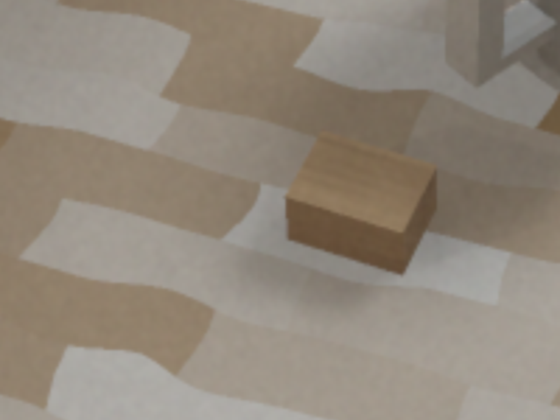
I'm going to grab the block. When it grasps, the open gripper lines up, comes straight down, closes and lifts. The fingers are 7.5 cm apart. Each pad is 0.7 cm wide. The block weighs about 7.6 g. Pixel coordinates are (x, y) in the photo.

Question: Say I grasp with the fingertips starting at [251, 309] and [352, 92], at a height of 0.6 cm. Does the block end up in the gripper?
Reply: Yes
